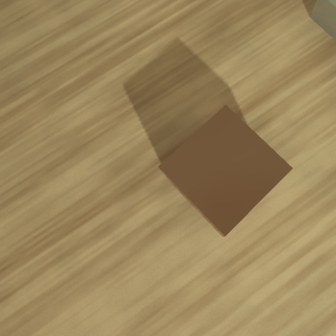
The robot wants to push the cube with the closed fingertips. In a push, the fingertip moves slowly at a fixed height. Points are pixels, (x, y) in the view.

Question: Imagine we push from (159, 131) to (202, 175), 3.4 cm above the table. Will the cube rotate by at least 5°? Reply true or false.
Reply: true
